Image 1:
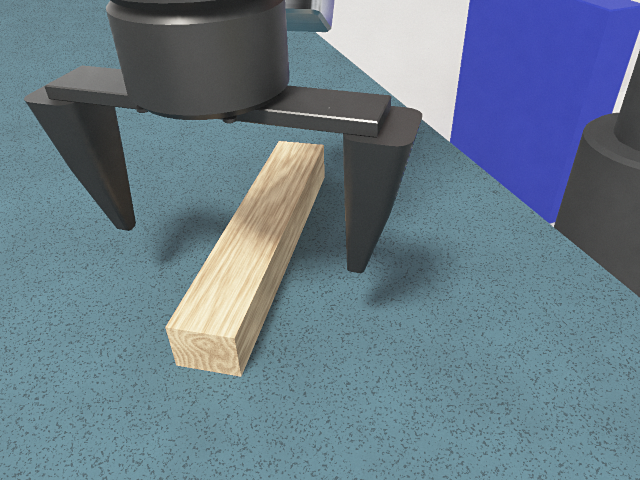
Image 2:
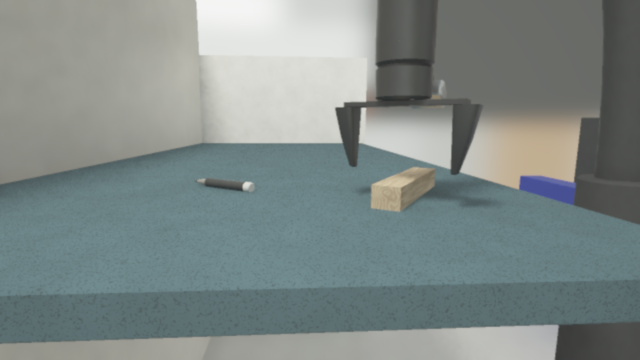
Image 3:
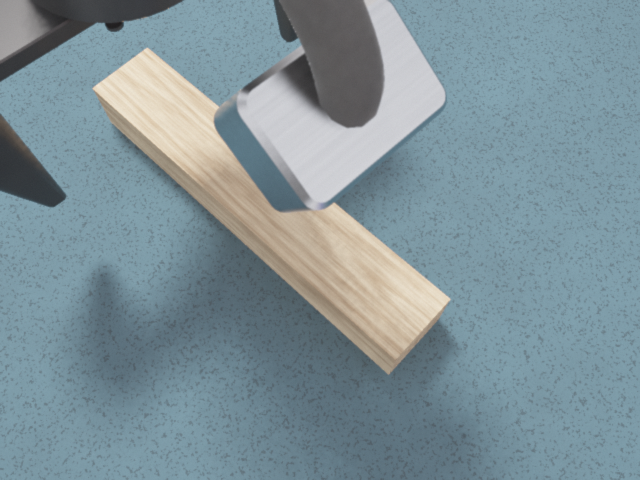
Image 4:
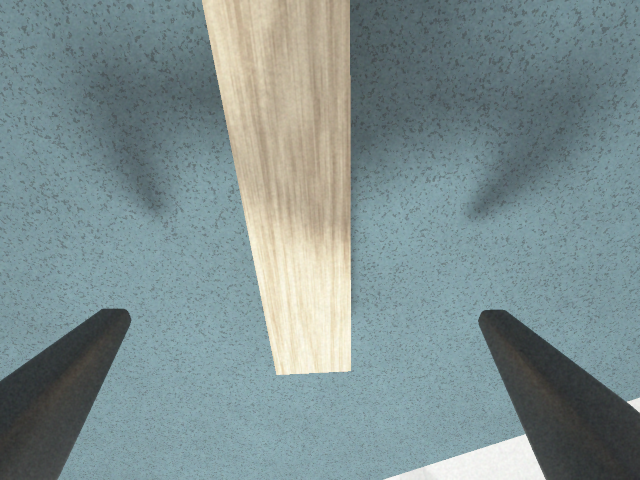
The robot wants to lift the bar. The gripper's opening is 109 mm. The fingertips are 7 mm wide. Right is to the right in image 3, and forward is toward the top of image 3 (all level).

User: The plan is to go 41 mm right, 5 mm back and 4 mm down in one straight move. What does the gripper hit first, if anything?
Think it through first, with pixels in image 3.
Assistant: Path of the gripper's tip: (180, 111) to (283, 125)
Height above the table: 36 mm to 32 mm
Nothing is in the way.
Answer: Nothing
